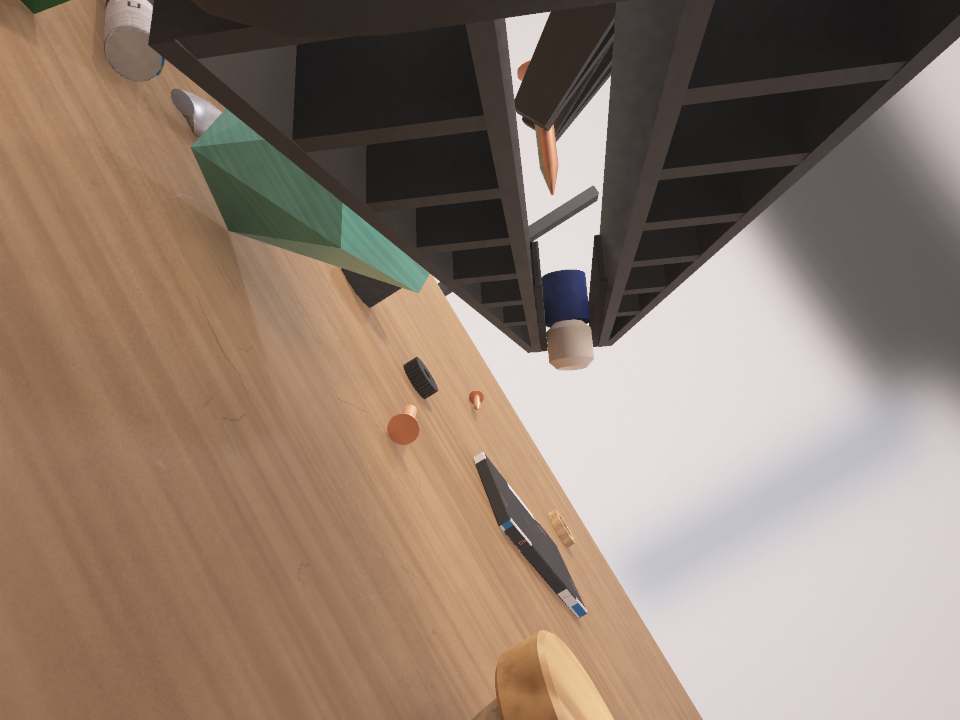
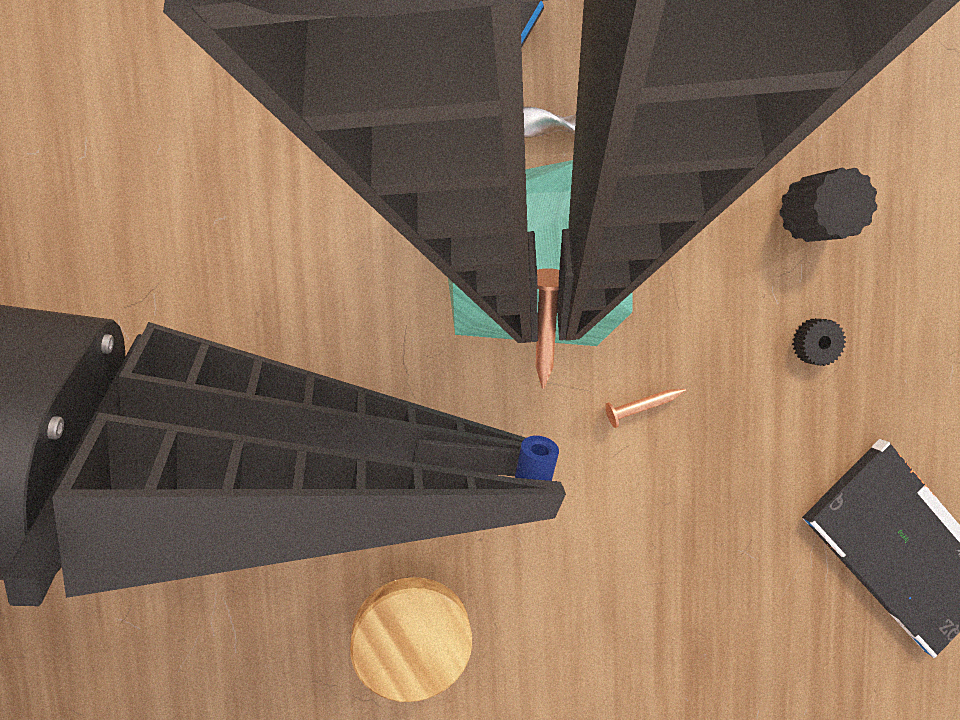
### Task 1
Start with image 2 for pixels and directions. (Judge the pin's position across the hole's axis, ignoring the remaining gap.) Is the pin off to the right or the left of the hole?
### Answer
It's off to the left.

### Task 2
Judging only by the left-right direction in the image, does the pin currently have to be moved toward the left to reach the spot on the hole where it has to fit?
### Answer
No

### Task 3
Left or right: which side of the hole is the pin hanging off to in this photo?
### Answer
left

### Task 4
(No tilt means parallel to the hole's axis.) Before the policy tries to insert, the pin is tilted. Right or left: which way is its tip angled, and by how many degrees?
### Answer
Right, 7 degrees
